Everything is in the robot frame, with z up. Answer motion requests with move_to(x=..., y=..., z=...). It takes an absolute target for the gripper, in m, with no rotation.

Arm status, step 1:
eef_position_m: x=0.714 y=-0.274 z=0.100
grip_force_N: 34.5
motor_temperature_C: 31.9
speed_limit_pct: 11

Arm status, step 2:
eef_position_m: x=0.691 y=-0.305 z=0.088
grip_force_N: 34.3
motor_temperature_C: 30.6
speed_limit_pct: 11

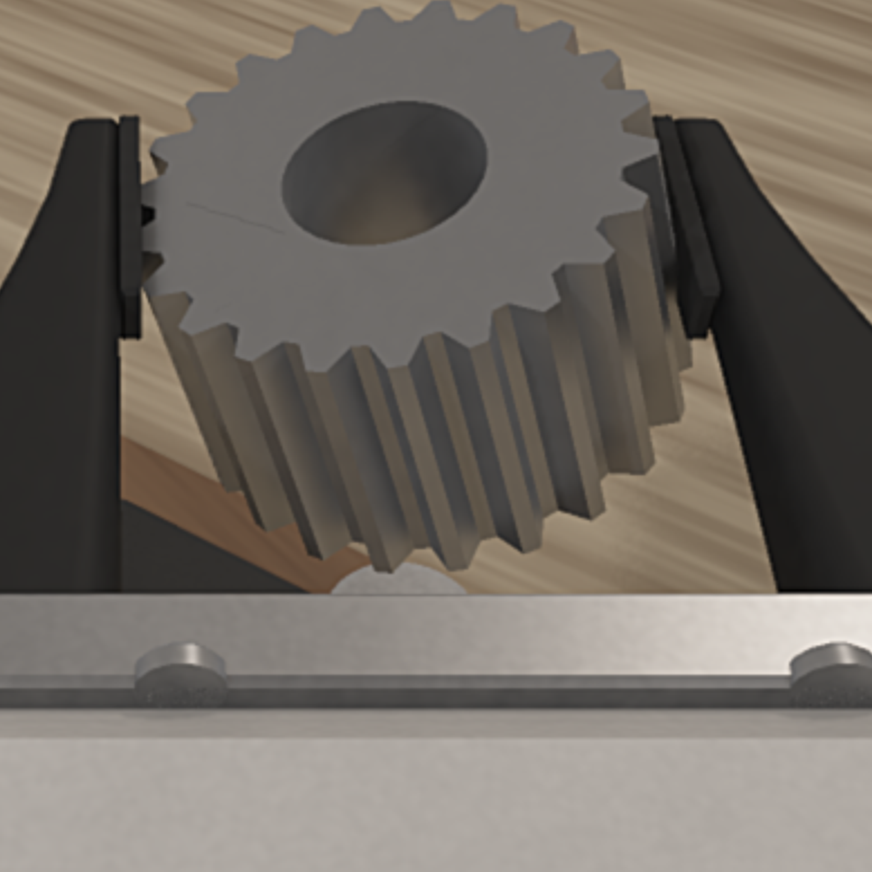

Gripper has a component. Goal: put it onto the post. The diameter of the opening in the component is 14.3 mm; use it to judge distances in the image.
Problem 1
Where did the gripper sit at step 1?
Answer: x=0.714 y=-0.274 z=0.100
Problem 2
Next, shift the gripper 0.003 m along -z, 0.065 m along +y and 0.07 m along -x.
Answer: move_to(x=0.621, y=-0.240, z=0.085)
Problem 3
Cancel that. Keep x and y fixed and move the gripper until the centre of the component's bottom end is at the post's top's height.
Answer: move_to(x=0.691, y=-0.305, z=0.057)
